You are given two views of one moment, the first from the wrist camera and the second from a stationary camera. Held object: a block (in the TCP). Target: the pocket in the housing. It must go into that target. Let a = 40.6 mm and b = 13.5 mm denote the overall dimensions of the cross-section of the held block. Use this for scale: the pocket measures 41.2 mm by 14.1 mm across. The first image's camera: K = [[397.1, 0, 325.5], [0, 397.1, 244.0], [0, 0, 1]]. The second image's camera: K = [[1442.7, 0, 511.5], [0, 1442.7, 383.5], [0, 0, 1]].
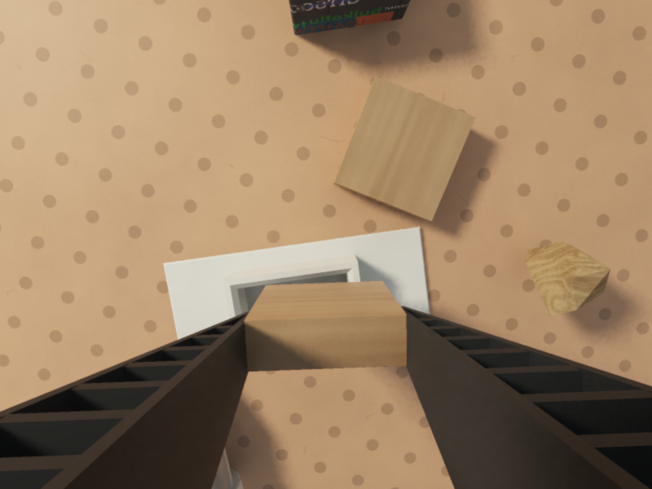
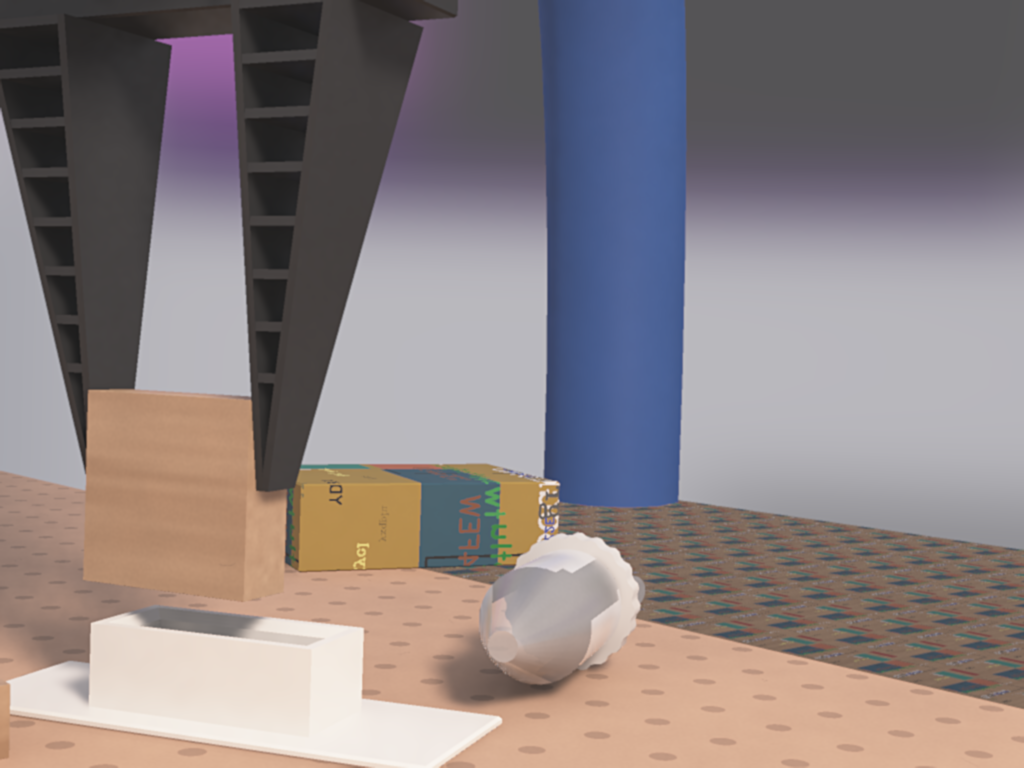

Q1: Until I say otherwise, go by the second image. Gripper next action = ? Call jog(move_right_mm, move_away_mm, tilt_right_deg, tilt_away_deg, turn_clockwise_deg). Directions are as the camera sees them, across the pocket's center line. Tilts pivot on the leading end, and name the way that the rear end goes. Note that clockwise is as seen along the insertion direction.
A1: jog(9.4, -6.0, 0, 0, -6)
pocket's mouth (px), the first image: (294, 300)
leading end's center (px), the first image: (324, 301)
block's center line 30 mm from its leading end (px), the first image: (325, 330)
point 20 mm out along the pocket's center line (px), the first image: (290, 316)
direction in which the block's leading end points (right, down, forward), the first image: [-0.01, -0.12, 0.99]
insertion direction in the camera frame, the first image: [-0.01, -0.12, 0.99]
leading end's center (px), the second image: (182, 586)
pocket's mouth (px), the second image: (228, 625)
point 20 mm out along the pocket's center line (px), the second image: (231, 527)
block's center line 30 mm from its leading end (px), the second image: (186, 440)
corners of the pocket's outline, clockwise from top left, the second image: (121, 621), (160, 609), (335, 629), (302, 642)
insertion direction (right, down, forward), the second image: [-0.03, 1.00, 0.03]
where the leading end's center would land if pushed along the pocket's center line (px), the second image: (181, 620)
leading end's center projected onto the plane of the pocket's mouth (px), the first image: (324, 296)

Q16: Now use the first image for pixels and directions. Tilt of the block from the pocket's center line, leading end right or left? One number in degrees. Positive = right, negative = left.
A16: 0
